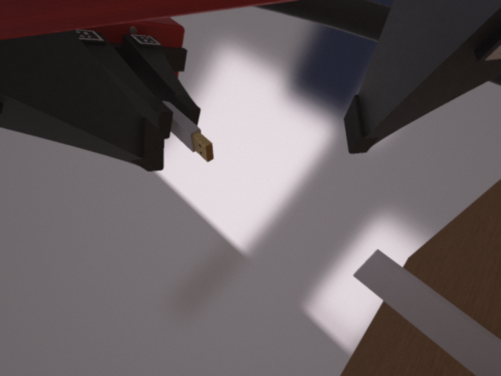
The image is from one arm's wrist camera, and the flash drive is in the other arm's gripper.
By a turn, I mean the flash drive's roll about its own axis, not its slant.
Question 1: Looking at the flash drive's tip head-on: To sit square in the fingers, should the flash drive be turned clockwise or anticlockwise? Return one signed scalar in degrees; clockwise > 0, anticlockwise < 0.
+19
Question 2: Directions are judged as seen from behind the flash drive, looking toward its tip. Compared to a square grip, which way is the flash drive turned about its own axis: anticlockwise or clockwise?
Clockwise
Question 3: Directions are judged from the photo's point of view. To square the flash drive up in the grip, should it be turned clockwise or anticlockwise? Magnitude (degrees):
19° clockwise
